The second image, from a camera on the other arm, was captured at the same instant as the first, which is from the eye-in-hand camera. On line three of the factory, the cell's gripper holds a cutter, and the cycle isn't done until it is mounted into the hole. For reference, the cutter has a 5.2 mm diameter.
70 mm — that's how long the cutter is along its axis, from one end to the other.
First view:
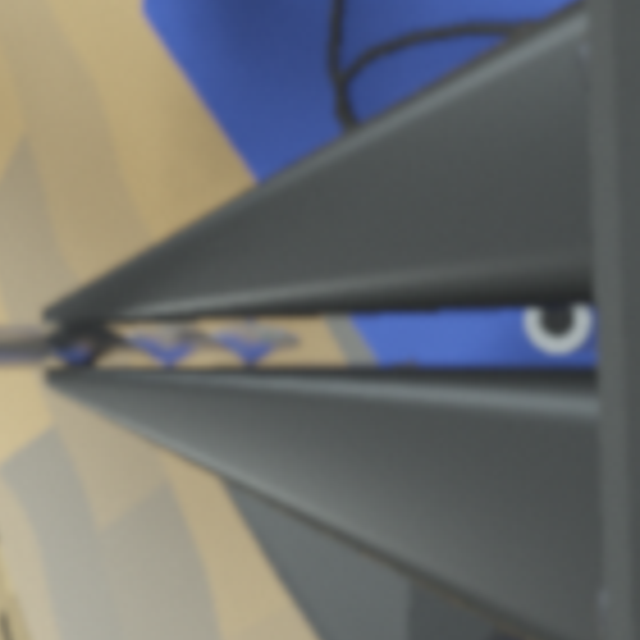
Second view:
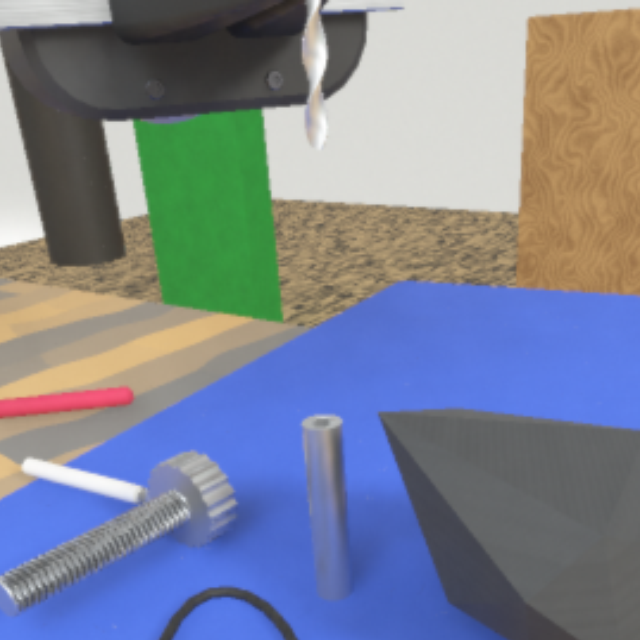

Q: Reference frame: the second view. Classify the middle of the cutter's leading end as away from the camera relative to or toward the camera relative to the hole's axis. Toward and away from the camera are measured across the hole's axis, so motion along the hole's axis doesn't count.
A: Toward
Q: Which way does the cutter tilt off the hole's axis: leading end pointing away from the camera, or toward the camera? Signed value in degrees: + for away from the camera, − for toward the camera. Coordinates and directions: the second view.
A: +7
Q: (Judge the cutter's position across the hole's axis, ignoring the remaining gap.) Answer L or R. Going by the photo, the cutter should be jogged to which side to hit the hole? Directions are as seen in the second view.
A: L
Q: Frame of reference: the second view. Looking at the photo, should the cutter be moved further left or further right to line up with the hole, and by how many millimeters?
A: Further left, 3.6 mm
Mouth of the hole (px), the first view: (556,319)
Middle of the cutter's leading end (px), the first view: (287,342)
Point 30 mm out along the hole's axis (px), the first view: (451,320)
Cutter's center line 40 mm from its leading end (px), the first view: (27,347)
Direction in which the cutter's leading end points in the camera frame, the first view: [0.86, 0.00, 0.51]
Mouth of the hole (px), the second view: (321,422)
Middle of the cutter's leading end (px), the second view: (316,146)
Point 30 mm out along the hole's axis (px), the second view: (312,303)
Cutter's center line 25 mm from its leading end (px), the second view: (313,9)
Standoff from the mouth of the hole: 63.8 mm
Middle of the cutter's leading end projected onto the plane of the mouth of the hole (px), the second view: (335,423)
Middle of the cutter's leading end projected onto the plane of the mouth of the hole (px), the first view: (541,337)
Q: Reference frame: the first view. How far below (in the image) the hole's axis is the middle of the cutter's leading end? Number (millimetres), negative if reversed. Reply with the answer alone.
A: +2.8
